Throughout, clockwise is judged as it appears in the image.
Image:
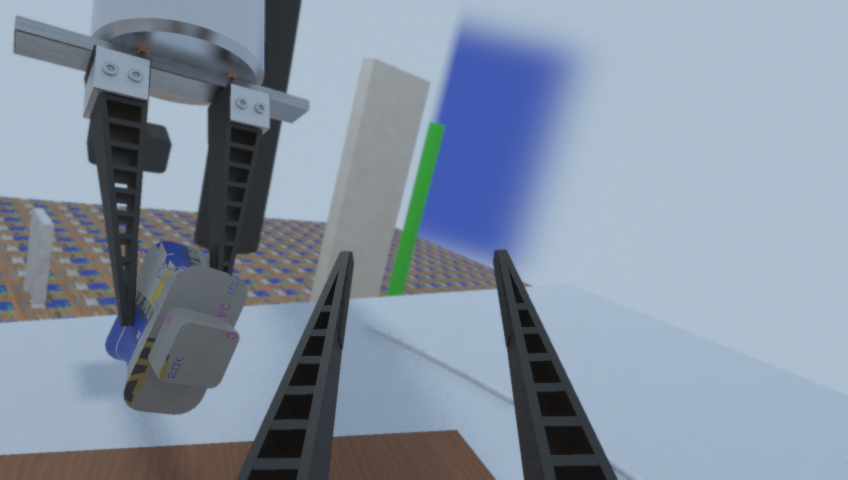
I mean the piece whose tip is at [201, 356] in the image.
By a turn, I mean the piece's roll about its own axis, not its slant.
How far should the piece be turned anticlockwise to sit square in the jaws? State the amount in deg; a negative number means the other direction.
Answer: +16
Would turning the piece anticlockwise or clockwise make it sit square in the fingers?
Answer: anticlockwise
